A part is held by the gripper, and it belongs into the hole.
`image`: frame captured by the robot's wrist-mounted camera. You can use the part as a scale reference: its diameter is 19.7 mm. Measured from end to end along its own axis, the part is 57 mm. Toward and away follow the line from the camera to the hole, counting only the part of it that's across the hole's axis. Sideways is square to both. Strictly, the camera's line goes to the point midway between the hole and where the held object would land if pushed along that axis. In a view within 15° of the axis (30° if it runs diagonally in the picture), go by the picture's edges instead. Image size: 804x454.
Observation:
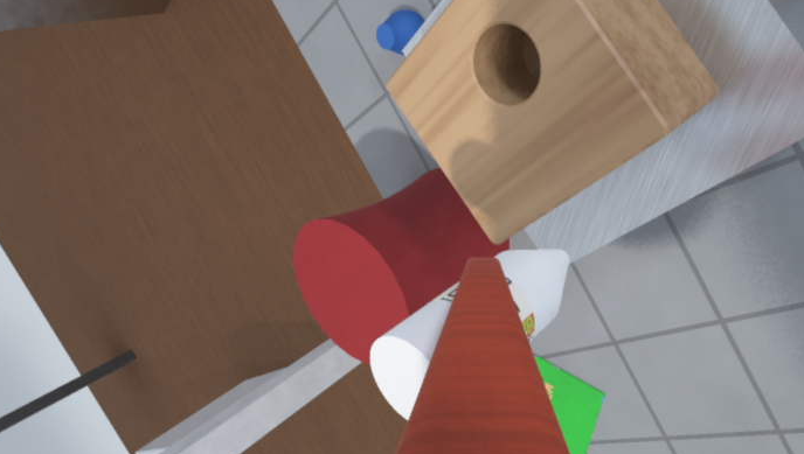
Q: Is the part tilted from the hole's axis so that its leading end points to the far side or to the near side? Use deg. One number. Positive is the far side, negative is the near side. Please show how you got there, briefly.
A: If it were straight, the part would be seen about 39° from end-on
It's seen about 40° from end-on
Its back end leans 40 - 39 = 1° to the far side, so its leading end points to the near side
Answer: -1
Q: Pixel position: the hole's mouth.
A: (504, 66)
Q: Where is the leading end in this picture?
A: (560, 257)
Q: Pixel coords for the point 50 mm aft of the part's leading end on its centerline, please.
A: (432, 363)
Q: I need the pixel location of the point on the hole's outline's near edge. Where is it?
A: (532, 44)
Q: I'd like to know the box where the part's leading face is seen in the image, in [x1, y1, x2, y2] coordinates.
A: [552, 248, 569, 266]
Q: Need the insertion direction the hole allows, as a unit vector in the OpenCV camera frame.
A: [0.58, -0.38, 0.72]
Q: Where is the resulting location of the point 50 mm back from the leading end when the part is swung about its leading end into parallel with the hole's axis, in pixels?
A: (436, 365)
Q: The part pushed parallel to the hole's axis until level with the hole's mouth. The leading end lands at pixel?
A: (577, 242)
